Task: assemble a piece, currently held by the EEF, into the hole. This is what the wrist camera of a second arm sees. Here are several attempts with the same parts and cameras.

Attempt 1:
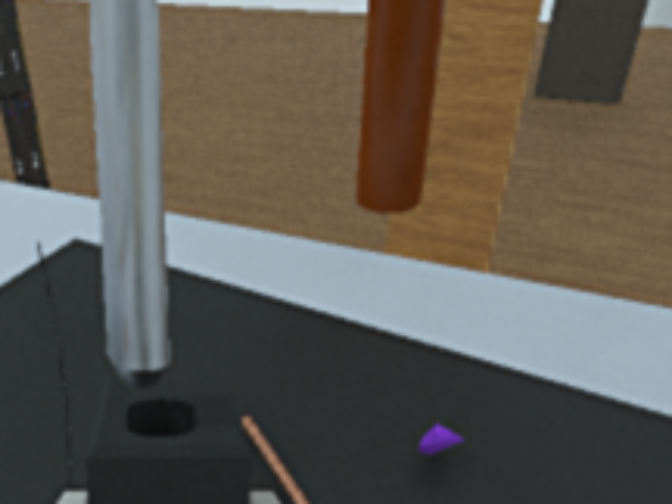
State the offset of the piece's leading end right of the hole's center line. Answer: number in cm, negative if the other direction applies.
-0.40
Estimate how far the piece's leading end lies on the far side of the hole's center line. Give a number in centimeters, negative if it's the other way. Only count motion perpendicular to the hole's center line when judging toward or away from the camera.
0.23
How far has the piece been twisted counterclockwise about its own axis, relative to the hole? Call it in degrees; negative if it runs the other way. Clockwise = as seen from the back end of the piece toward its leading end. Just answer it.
20
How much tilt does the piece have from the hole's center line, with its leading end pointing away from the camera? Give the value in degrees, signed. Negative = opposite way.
0
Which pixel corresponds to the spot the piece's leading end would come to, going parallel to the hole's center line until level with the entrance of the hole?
[139, 412]

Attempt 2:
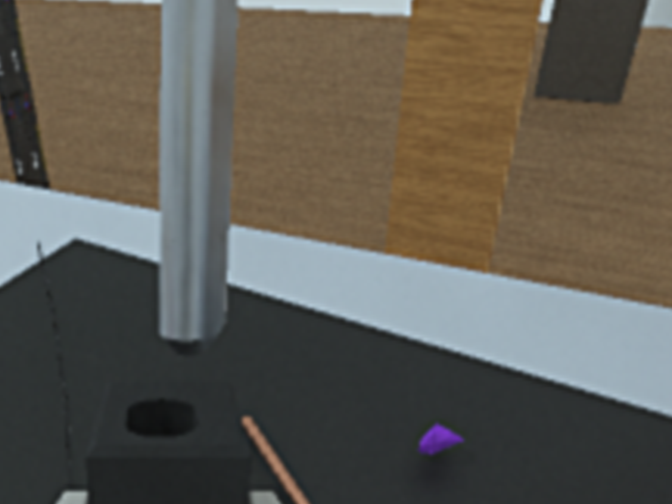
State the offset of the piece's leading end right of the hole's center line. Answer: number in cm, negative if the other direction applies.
0.57
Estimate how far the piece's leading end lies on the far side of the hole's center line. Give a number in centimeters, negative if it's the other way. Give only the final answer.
0.51
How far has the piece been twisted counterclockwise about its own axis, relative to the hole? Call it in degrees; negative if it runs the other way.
-26
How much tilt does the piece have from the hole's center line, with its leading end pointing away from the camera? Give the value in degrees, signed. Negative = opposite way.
6
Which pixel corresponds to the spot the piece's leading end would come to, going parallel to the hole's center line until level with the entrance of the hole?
[192, 407]

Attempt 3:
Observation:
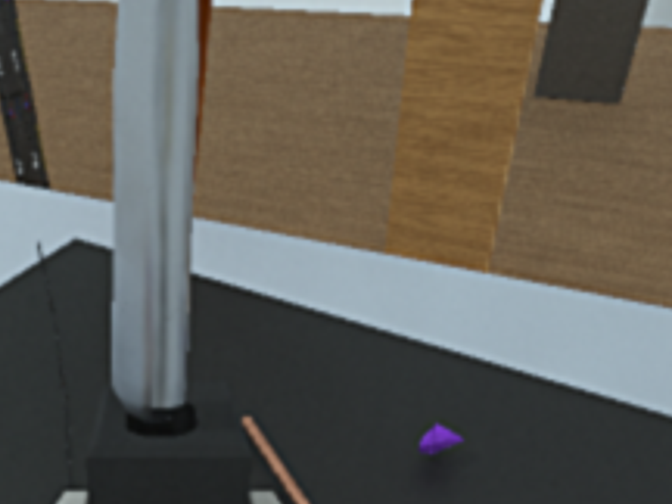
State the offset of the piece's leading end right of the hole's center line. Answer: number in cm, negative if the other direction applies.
-0.24
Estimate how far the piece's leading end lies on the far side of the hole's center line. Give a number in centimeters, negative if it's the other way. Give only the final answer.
0.00
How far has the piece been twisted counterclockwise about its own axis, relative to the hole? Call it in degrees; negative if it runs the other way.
36
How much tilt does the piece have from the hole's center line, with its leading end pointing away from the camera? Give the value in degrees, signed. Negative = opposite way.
2
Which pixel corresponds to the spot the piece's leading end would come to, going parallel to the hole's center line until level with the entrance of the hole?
[147, 417]
